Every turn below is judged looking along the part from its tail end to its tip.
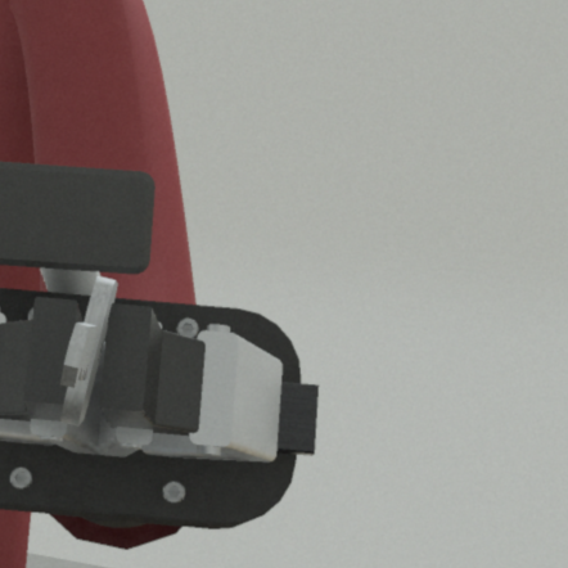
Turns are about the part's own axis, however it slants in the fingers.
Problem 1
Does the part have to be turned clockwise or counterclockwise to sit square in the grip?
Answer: clockwise
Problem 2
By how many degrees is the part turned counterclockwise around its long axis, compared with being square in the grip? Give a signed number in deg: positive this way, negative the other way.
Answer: 9
